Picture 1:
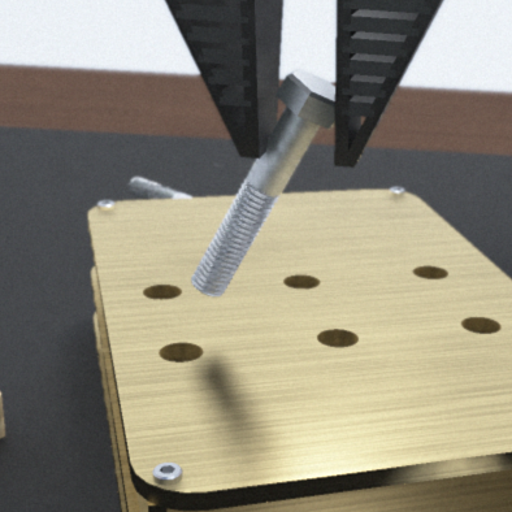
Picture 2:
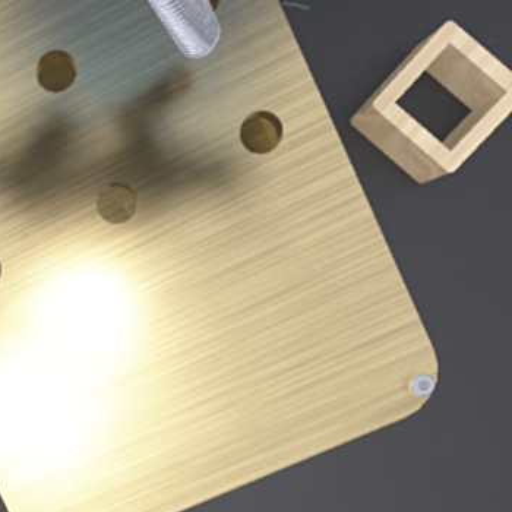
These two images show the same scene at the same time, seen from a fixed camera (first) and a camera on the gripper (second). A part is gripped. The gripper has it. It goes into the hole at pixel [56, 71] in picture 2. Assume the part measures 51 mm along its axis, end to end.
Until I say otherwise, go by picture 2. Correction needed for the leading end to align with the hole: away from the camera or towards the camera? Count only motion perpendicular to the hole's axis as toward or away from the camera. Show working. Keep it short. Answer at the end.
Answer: Picture 2: leading end at (200, 37), hole at (56, 71)
Picture 1: leading end at (206, 286), hole at (337, 338)
Let g be the gap along the axis, d the offset away from picture 2's camera, and s the offset to the right in picture 2
s ≈ 28.6 mm
In picture 2 it looks 1.4 mm out along the axis: 0.42 g + 0.87 d - 0.24 s = 1.4
In picture 1 it looks 9.8 mm out along the axis: 0.9 g - 0.42 d + 0.12 s = 9.8
Solving: g = 9.4 mm, d = 5.0 mm
Answer: towards
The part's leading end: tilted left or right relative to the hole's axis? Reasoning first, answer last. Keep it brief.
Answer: Leading end at (200, 37)
10 mm back along its center line: (185, 11)
If it were straight, that would be at (212, 7)
The difference has a component of 25.8 px left
At about 5.65 px/mm, that's 25.8 / 5.65 = 4.6 mm
Its upper end leans asin(4.6 / 10) = 27° that way, so its leading end points right
Answer: right
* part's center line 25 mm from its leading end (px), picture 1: (259, 193)
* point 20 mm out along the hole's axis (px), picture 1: (341, 252)
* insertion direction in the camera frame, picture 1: [-0.05, 0.92, 0.38]
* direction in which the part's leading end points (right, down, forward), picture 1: [-0.49, 0.77, 0.41]
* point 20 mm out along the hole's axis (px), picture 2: (49, 18)
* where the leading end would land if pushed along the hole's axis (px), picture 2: (190, 61)
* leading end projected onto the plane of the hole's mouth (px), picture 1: (207, 325)
